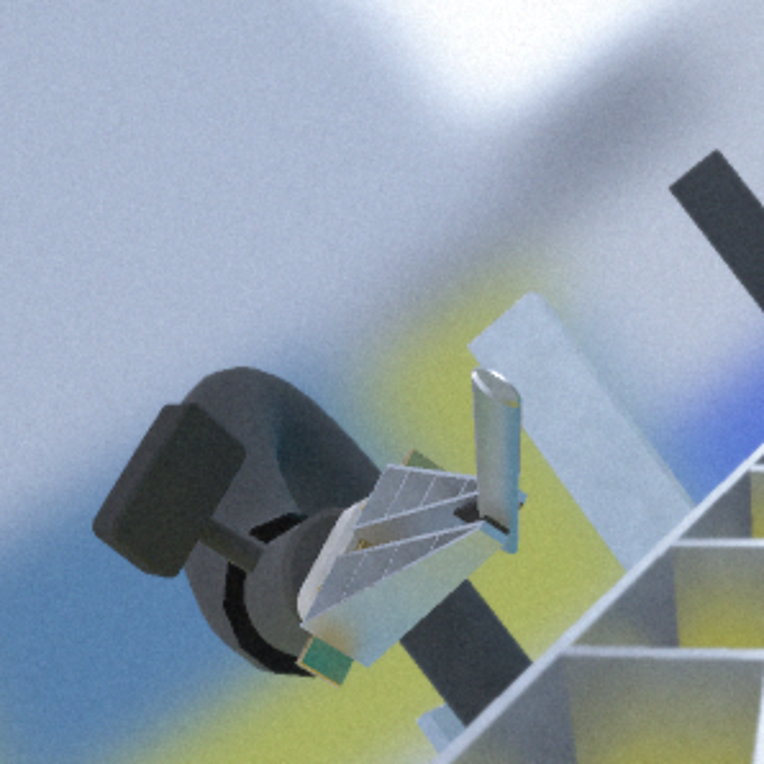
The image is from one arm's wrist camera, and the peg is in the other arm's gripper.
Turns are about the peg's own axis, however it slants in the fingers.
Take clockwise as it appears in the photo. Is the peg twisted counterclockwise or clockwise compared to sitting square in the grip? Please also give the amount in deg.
14.0 degrees clockwise
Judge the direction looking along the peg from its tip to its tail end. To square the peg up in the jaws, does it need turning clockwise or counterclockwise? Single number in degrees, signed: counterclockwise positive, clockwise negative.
14.0
